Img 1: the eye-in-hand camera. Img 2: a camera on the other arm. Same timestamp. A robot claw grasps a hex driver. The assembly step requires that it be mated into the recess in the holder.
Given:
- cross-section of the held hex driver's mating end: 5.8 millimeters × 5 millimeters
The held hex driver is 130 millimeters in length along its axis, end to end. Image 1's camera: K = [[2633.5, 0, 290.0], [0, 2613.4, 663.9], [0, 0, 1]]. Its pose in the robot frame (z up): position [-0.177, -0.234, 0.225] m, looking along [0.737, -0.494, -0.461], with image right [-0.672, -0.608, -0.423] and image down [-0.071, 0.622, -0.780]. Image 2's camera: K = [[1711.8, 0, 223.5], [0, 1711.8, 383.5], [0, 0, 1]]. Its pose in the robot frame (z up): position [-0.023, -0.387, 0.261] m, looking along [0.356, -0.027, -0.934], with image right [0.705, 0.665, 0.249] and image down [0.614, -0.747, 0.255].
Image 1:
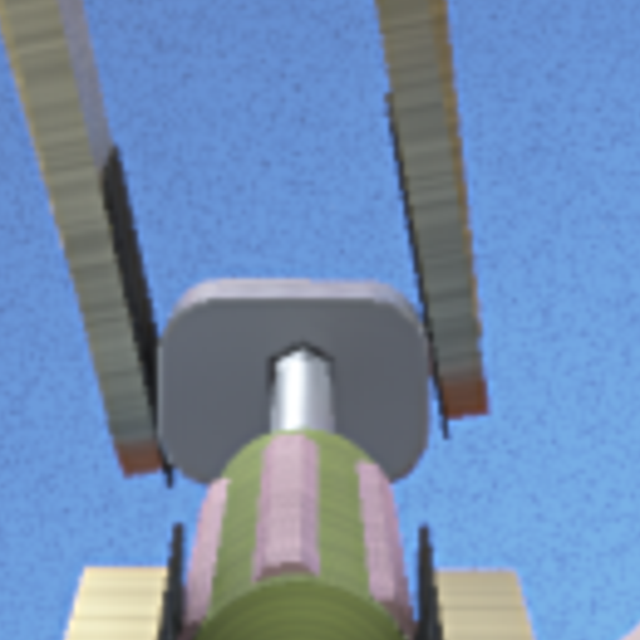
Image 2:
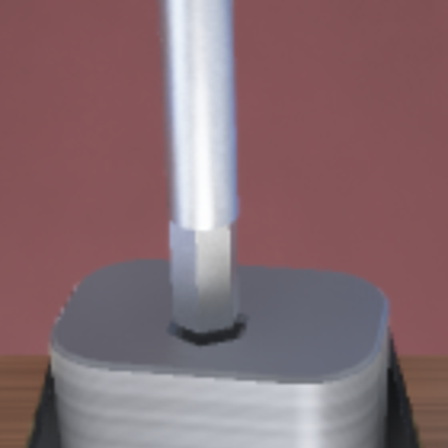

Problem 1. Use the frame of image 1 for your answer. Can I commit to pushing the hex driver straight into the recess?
Yes. It's lined up and straight, so push it straight in.
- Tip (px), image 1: [302, 375]
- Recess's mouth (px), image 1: [301, 375]
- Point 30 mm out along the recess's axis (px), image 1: [301, 421]
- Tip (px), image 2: [206, 320]
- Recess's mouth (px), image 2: [208, 324]
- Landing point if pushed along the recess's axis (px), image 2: [206, 324]
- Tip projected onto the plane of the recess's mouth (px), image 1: [302, 375]
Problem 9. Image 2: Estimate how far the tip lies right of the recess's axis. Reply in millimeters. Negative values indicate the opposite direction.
0
